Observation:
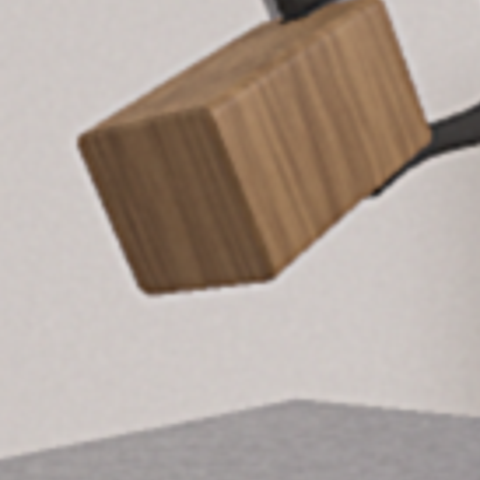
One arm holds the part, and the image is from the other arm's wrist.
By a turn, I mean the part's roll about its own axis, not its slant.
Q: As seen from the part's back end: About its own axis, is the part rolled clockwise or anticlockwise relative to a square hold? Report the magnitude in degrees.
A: anticlockwise, 2°

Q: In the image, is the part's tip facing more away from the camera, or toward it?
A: toward

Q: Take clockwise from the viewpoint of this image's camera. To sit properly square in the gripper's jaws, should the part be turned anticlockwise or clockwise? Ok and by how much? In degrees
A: anticlockwise, 2°

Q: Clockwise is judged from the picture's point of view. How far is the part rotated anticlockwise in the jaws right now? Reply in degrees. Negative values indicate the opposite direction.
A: -2
